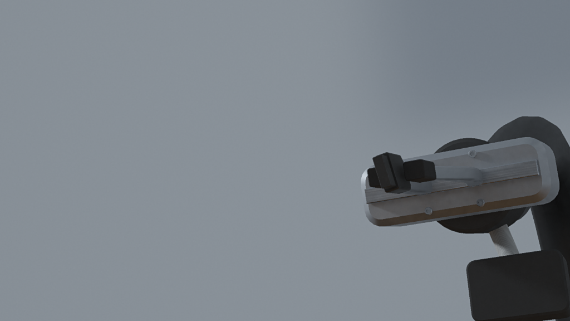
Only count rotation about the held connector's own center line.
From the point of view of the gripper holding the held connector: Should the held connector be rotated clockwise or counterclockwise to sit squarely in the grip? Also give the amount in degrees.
Counterclockwise, 9 degrees

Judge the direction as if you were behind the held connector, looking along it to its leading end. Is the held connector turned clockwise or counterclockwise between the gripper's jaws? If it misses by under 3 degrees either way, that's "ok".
Clockwise

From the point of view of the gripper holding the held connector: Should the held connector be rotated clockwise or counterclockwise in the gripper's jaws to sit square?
Counterclockwise
